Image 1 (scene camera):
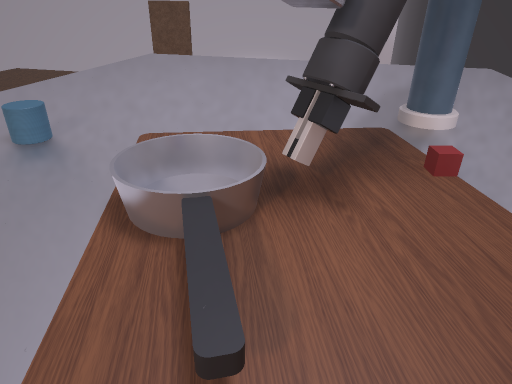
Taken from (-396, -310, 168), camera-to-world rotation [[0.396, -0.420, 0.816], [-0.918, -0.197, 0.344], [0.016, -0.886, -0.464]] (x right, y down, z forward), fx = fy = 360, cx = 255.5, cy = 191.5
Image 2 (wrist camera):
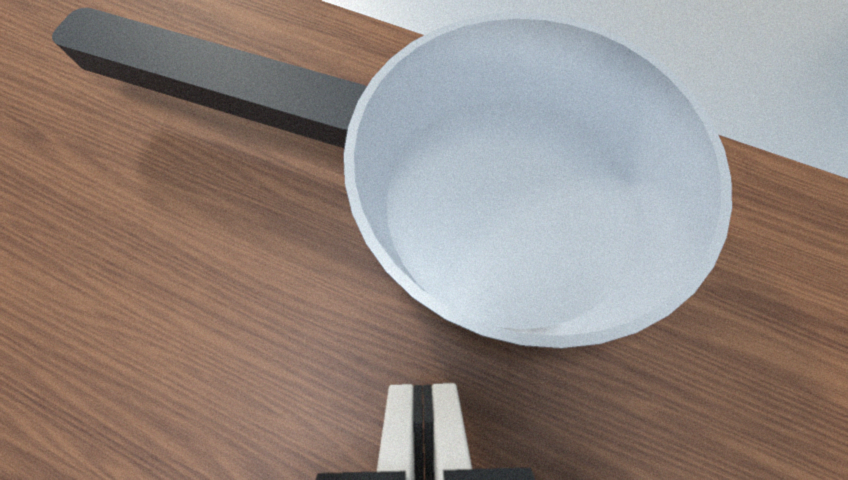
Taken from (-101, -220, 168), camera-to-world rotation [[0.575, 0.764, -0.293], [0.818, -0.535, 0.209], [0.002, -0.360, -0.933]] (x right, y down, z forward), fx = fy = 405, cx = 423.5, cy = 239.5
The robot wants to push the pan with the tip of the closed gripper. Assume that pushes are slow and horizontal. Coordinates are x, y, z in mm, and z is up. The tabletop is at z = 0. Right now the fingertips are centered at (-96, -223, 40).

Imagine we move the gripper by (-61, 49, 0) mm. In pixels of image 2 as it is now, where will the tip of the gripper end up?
(437, 180)

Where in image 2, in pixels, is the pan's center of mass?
(491, 182)

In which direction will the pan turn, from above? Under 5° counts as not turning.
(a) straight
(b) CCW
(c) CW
c

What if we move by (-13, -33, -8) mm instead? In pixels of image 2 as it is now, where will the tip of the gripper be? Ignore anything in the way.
(309, 446)

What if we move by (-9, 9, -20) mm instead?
(428, 376)

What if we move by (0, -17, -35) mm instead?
(385, 442)
